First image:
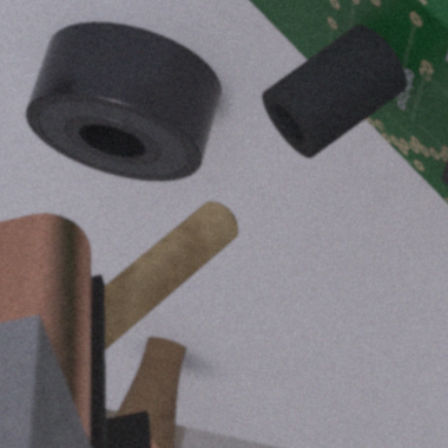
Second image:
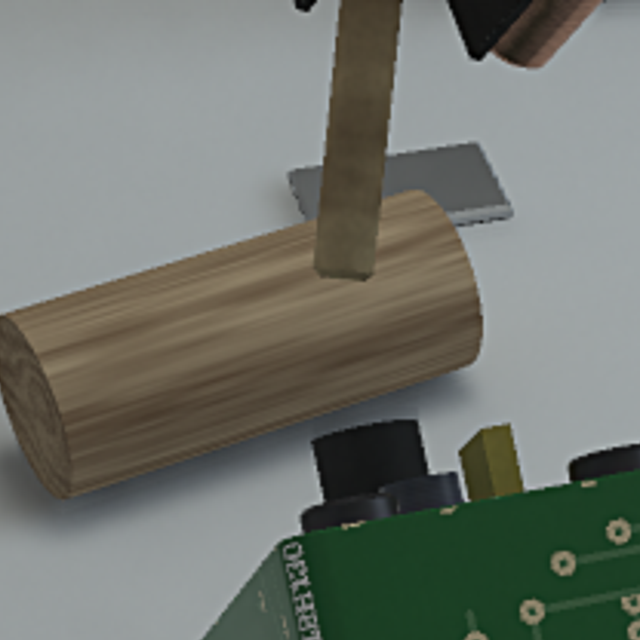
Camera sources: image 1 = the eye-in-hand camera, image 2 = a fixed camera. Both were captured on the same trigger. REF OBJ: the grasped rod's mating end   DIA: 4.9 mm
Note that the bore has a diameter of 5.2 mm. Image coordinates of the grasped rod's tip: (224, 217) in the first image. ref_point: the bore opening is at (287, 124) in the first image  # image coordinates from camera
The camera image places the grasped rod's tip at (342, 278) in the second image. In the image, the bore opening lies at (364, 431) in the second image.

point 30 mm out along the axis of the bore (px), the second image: (287, 71)

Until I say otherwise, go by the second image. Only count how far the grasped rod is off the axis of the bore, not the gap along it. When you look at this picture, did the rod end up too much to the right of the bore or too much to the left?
right

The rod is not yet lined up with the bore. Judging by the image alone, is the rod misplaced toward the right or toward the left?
Toward the right
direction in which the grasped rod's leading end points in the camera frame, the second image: [-0.12, 0.98, 0.14]
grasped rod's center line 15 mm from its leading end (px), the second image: (361, 90)
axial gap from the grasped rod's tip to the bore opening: 11.9 mm

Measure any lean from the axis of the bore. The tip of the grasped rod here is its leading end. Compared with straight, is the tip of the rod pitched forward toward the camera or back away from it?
The tip is pitched back away from the camera.
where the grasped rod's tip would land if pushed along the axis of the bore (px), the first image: (314, 152)
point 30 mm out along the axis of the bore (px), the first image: (63, 287)

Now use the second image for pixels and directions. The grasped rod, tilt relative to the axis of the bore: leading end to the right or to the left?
left

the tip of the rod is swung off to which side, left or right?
left

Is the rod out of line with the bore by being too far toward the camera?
Yes
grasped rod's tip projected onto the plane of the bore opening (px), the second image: (373, 423)
